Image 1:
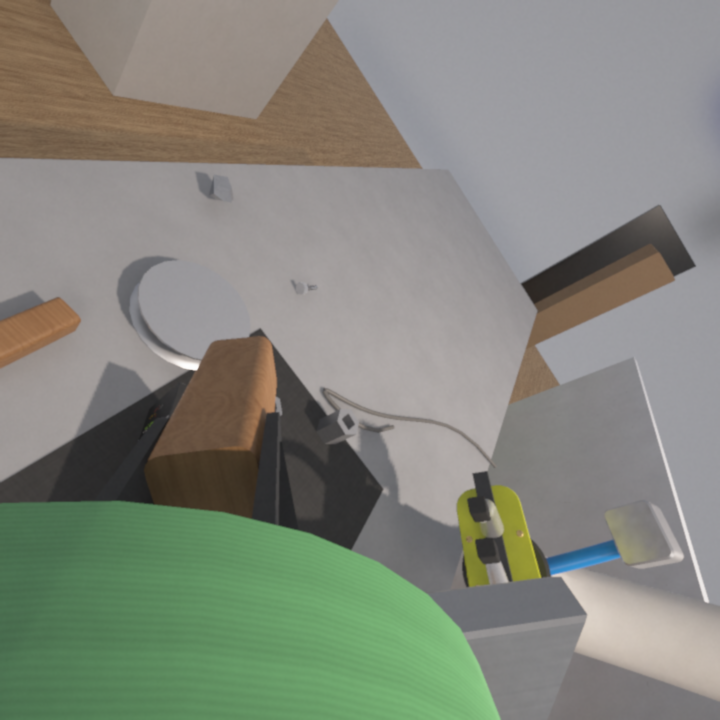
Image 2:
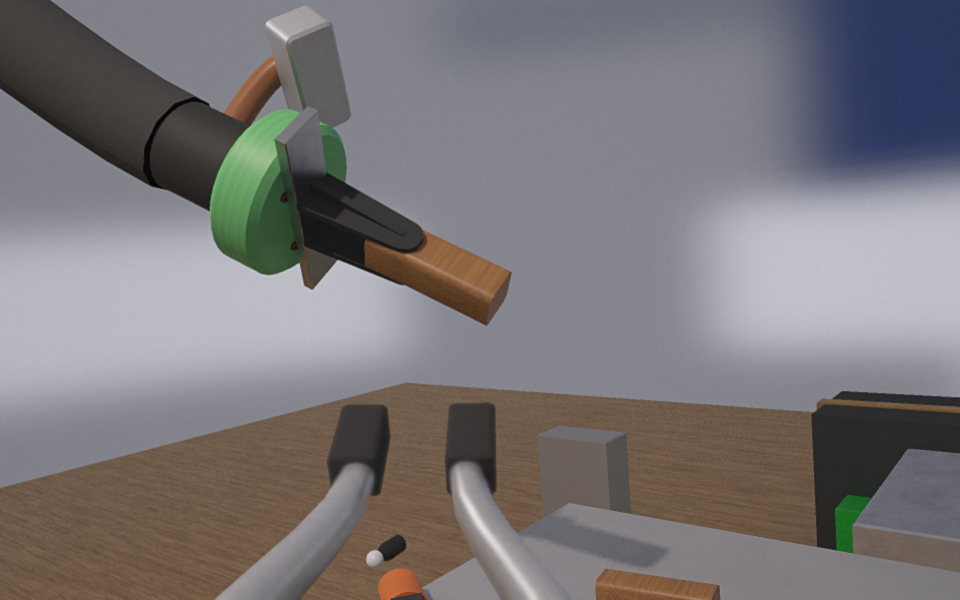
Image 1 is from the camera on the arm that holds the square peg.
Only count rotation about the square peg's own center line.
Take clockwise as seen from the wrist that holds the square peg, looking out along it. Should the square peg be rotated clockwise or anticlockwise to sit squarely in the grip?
clockwise
